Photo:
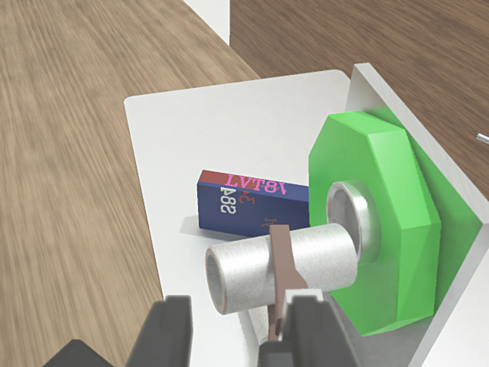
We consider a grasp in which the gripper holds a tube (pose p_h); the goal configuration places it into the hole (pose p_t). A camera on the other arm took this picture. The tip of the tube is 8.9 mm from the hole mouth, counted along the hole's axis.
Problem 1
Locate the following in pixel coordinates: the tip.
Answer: x=339, y=254
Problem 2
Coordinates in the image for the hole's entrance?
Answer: x=342, y=224
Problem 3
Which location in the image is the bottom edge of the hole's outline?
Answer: x=349, y=259
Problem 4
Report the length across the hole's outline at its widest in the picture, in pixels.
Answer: 71
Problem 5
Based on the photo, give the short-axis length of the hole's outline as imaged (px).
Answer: 26
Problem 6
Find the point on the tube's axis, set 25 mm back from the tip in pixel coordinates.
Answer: x=296, y=263
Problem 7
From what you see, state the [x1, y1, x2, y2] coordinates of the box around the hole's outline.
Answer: [328, 189, 357, 259]
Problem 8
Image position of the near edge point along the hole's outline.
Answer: x=356, y=221
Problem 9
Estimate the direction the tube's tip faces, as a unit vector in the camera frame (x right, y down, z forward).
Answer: [0.94, -0.14, 0.31]
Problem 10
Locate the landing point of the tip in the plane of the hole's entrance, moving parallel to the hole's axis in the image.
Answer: x=355, y=251
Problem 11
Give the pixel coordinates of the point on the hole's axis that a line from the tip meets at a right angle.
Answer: x=327, y=226
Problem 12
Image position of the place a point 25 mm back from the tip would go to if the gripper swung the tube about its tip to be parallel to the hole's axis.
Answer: x=294, y=262
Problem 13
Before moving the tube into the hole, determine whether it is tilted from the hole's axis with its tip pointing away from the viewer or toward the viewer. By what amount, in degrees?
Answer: 8 degrees away
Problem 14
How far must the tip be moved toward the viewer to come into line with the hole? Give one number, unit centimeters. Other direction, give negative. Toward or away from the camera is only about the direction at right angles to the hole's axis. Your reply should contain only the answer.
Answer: -1.1
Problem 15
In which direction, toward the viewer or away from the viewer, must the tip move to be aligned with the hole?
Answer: Away
